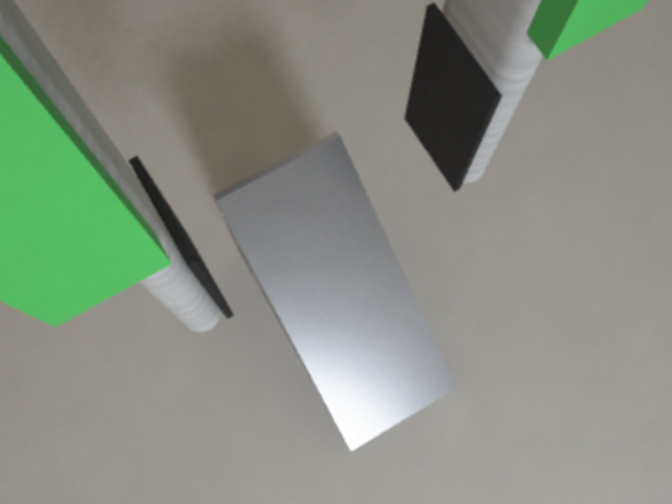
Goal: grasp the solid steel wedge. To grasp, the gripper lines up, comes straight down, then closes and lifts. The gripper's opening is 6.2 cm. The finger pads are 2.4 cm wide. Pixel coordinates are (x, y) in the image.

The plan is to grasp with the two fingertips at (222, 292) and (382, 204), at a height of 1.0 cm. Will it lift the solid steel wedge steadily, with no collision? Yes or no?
Yes
